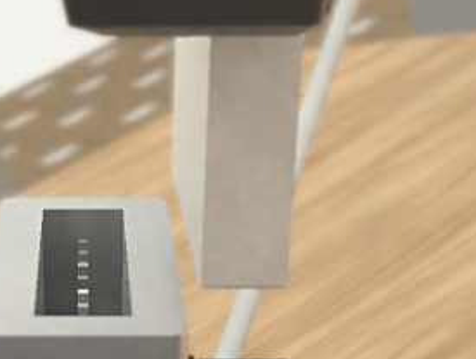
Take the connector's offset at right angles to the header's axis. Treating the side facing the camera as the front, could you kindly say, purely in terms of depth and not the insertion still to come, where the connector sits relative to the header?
Behind it
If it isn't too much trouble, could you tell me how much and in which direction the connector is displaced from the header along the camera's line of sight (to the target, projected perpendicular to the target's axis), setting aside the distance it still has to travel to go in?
0.8 mm away from the camera
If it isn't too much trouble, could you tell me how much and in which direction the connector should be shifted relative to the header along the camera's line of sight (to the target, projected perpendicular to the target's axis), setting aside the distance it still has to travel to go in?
0.8 mm toward the camera
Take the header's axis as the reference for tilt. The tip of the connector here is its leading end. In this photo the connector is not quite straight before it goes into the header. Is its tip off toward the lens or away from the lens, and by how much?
Away from the lens, 3°
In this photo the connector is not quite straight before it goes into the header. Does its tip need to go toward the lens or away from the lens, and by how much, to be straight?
Toward the lens, 3°
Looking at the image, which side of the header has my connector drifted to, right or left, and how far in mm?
Right, 9.8 mm
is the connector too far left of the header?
no
